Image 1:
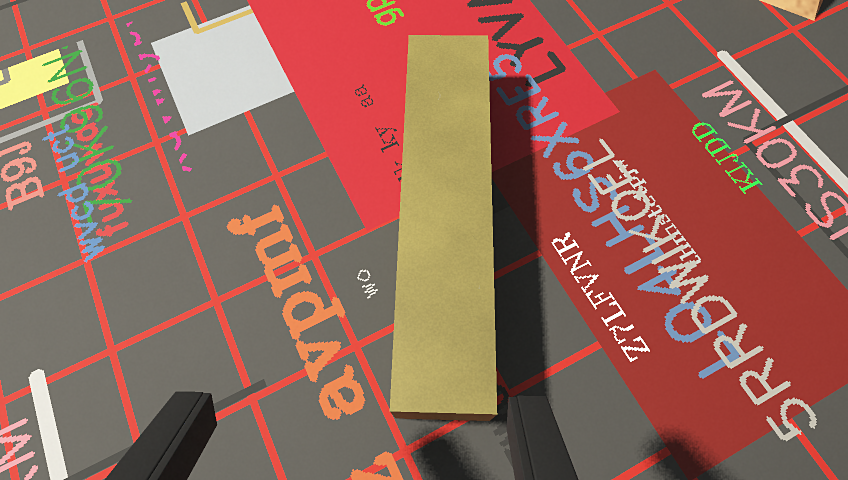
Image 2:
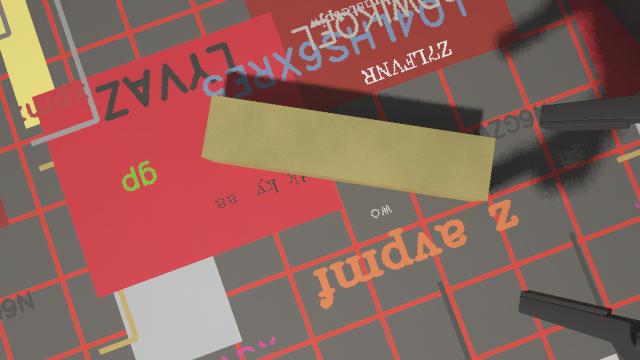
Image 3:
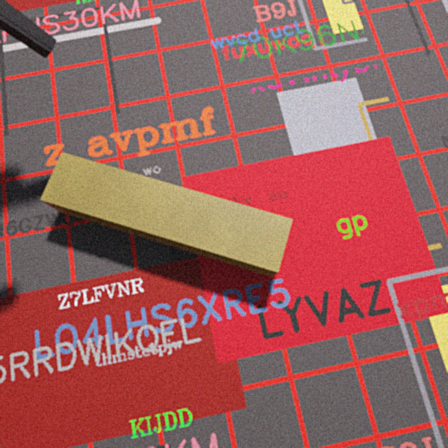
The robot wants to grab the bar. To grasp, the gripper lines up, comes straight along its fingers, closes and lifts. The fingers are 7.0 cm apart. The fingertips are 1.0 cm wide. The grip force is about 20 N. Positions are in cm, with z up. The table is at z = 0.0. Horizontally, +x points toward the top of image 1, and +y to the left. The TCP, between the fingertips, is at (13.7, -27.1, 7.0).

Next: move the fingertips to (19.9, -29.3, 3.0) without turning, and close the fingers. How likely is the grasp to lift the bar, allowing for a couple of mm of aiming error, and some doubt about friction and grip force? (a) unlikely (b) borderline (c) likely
a

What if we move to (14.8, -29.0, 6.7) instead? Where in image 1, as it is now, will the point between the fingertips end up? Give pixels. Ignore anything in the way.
(441, 365)

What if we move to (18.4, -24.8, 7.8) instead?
(279, 219)
